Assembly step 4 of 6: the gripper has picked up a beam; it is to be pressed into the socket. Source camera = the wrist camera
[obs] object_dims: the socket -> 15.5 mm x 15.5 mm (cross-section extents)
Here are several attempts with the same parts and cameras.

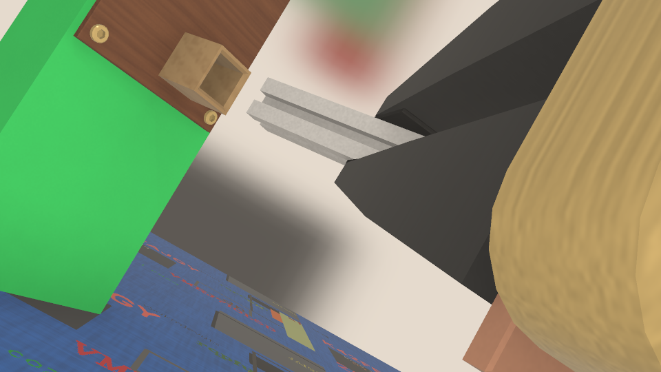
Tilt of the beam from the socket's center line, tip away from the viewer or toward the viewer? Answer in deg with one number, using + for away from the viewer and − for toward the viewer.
-2
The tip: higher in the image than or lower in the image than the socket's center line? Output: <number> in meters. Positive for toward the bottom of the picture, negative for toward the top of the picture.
0.0021
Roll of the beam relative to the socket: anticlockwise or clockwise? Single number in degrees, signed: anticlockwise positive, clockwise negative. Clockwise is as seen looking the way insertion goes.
-1
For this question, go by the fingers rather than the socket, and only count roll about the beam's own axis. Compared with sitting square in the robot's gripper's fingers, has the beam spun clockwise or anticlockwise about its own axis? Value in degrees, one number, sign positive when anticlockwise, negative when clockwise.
3
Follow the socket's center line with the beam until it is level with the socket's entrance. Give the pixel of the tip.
[225, 87]

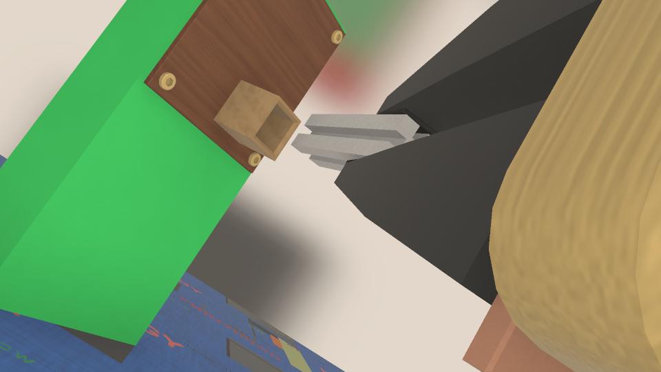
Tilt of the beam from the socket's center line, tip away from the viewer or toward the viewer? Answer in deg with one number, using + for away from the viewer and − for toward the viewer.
33
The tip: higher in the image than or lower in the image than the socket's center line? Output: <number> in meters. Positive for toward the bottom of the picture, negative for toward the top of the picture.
-0.0026
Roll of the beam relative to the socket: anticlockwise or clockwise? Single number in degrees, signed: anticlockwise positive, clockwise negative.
0
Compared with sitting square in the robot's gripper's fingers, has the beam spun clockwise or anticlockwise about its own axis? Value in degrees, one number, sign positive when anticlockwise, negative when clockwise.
-1
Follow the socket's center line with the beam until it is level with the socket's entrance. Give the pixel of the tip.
[289, 128]

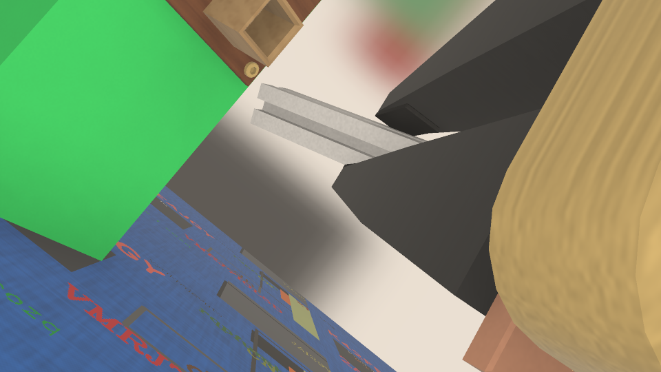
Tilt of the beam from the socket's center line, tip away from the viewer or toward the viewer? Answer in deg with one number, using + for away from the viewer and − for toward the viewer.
-3
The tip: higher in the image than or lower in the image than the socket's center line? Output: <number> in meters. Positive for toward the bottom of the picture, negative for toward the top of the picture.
0.0240
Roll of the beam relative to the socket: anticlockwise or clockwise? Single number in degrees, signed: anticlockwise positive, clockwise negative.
26
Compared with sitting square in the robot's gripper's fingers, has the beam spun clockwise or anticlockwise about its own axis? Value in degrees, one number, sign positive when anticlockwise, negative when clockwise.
26
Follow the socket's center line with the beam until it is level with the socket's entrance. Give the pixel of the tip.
[263, 101]

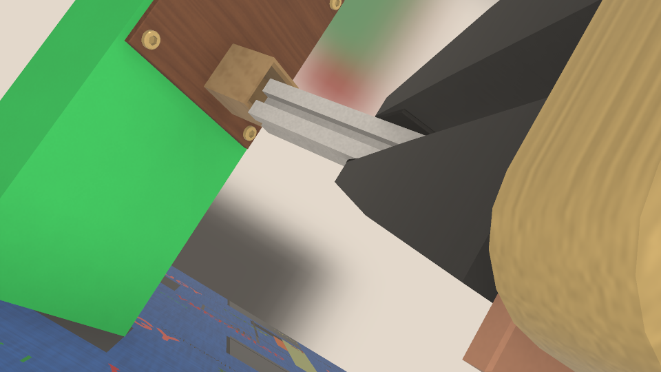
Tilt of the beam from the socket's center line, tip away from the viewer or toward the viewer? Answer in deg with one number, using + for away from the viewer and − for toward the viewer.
0
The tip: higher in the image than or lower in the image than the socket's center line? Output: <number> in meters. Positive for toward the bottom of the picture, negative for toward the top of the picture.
0.0042
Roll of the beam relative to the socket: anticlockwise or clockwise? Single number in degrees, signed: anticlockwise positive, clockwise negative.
0
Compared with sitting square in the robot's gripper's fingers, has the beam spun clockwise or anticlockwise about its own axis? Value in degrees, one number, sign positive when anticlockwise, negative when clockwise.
0
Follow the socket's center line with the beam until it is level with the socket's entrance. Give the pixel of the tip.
[266, 105]

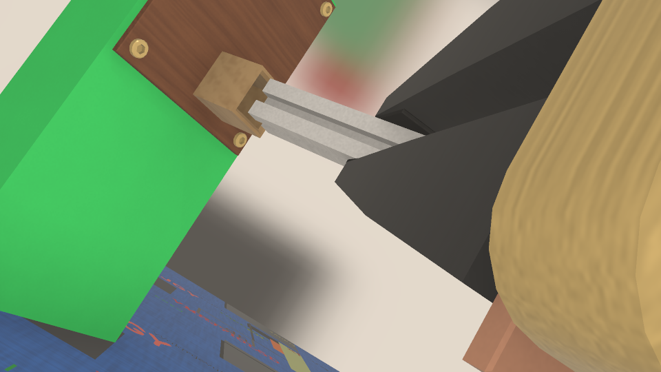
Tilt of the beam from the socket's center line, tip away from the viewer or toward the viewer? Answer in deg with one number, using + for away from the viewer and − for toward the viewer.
0
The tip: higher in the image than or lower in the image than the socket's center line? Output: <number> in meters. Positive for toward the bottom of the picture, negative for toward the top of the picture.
0.0000
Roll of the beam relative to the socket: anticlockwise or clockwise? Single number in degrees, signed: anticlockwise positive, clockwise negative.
0
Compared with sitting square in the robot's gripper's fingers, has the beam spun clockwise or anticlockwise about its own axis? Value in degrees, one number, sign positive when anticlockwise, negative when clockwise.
0
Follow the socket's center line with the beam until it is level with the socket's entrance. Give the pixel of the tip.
[261, 102]

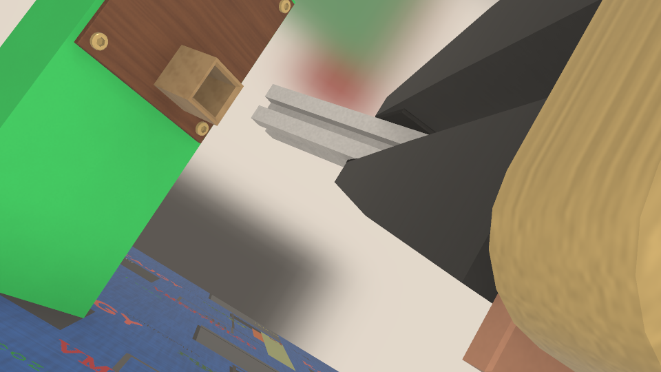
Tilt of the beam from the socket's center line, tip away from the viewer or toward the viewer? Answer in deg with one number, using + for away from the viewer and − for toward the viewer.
4
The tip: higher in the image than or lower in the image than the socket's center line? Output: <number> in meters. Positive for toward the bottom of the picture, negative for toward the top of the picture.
-0.0015
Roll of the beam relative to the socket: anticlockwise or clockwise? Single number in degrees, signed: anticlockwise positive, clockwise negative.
0
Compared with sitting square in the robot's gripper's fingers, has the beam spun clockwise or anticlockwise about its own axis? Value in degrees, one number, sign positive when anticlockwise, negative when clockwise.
0
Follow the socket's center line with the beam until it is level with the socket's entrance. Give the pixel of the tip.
[219, 89]

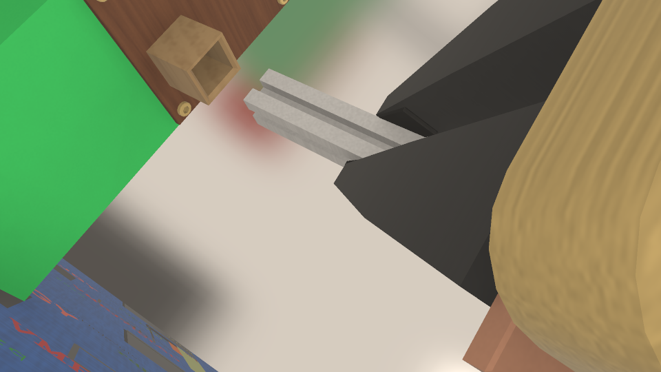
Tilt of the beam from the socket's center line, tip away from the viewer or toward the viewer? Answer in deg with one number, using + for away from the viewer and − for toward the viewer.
0
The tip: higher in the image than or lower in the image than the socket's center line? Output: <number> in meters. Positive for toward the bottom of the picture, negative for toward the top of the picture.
0.0014
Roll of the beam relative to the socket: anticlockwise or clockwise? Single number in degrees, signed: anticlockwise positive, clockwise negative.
2
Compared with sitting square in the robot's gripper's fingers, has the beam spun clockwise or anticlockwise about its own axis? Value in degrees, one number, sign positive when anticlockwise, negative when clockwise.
-7
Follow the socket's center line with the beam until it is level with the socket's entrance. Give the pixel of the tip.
[215, 74]

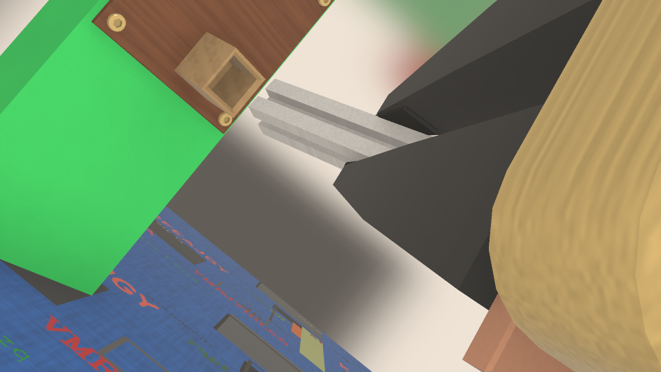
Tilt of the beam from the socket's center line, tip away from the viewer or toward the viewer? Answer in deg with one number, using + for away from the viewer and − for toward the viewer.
-7
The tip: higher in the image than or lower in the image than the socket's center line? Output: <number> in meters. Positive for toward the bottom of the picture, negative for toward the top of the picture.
0.0004
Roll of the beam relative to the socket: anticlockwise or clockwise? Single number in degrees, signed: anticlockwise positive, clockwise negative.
-13
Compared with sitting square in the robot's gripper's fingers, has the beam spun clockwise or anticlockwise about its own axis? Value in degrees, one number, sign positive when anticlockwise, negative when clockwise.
-13
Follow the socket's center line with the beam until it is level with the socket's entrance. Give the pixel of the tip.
[239, 88]
